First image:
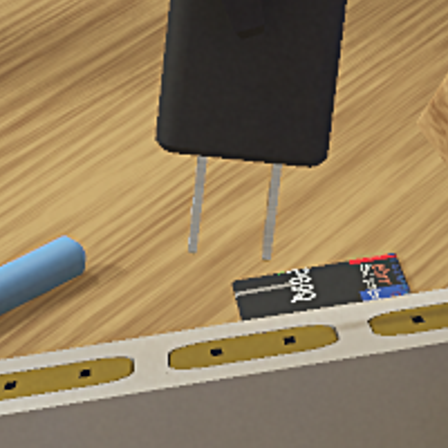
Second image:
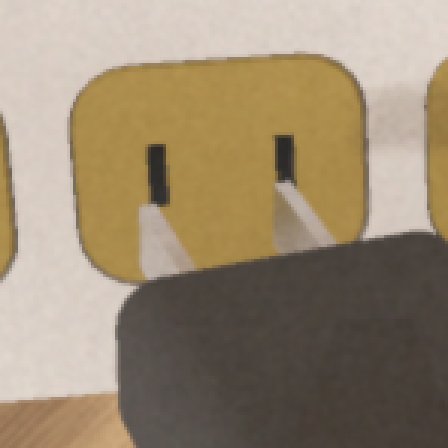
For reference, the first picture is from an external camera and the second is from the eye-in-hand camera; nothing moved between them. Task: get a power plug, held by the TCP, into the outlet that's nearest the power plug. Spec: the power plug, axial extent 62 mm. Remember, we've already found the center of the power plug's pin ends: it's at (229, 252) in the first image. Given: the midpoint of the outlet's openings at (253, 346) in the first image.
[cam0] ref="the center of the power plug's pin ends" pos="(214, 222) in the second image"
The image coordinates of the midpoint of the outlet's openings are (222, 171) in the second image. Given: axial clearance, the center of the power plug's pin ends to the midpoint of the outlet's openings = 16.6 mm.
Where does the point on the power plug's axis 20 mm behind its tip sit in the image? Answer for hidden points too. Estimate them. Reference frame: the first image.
(241, 141)

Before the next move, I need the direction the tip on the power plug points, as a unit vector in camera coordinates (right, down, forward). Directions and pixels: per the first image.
[-0.14, 0.96, 0.22]

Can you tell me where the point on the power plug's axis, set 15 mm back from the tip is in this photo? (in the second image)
(270, 305)

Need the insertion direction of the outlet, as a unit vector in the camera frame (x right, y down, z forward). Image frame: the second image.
[-0.14, -0.33, 0.93]

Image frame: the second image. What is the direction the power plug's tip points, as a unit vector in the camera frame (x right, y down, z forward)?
[-0.38, -0.42, 0.82]

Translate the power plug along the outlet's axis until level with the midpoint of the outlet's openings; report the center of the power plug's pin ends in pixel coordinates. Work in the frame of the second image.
(204, 157)

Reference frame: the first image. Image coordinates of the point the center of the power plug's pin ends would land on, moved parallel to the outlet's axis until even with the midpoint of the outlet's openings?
(243, 346)

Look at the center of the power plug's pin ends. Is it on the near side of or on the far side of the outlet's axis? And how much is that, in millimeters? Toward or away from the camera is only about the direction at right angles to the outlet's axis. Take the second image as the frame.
1.8 mm to the near side

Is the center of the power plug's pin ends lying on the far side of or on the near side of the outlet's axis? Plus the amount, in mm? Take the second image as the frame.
1.8 mm to the near side

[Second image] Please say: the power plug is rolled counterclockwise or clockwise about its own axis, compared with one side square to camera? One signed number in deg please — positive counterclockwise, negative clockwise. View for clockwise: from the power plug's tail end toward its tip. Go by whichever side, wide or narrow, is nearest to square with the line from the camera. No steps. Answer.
-28.4

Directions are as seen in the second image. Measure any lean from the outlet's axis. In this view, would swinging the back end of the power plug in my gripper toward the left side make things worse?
No

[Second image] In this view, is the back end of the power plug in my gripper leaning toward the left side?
No

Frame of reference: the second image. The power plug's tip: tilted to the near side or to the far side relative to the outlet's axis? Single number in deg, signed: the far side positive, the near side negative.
-8.7

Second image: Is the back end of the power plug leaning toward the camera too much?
No
